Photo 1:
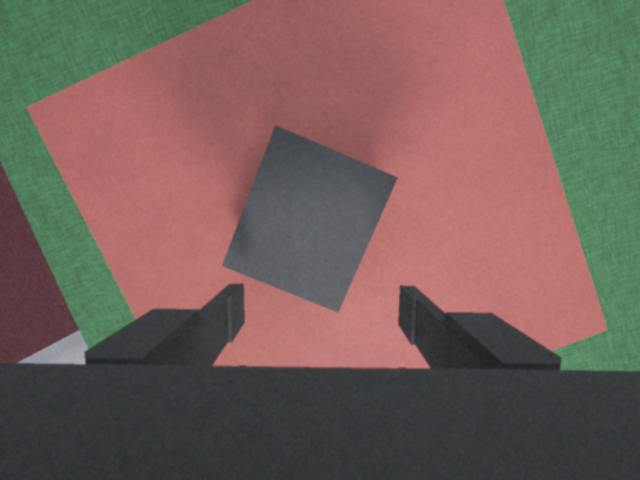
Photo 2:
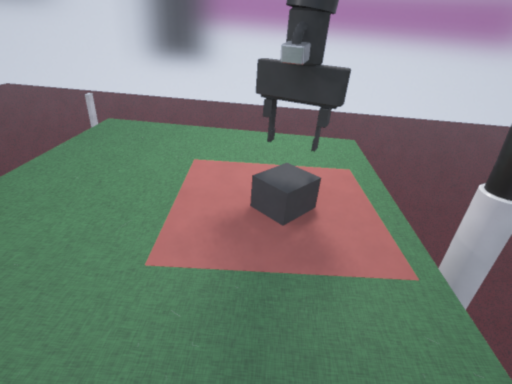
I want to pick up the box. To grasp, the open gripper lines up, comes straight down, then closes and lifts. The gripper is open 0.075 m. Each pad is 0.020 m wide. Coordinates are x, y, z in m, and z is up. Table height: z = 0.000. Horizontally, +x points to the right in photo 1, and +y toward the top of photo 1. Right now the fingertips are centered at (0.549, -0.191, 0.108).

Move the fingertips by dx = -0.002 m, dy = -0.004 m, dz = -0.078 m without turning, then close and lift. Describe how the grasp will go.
A finger hits the box on the way in.
